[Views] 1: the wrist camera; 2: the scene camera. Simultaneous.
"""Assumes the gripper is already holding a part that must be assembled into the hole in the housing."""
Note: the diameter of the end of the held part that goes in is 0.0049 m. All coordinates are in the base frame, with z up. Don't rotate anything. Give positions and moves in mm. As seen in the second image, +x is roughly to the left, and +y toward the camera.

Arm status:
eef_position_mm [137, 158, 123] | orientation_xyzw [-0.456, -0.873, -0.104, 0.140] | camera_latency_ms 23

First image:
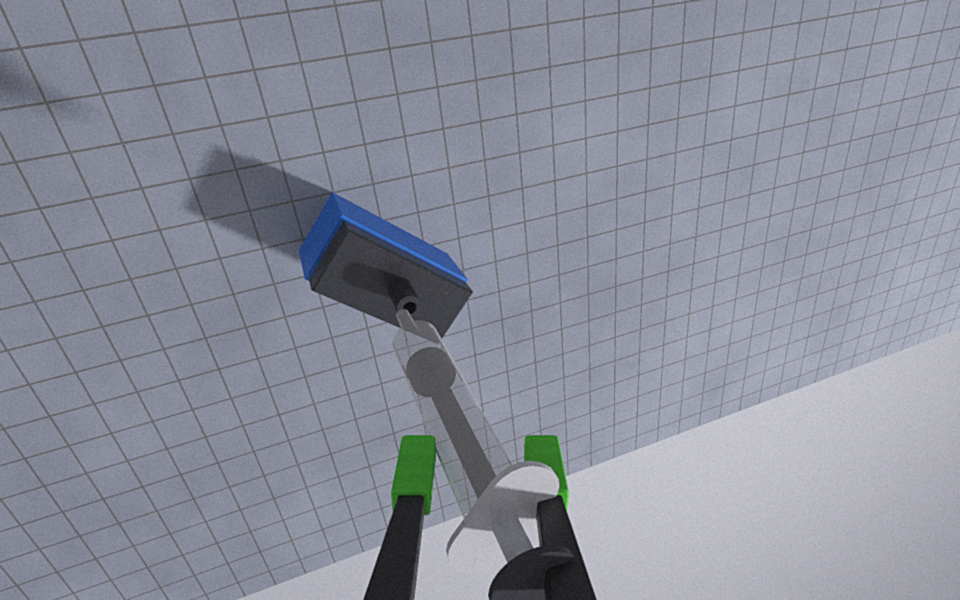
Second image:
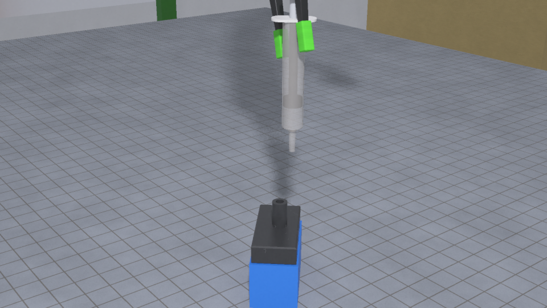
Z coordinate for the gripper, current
123 mm
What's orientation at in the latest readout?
[-0.456, -0.873, -0.104, 0.140]
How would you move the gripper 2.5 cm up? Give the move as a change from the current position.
[0, 0, 25]
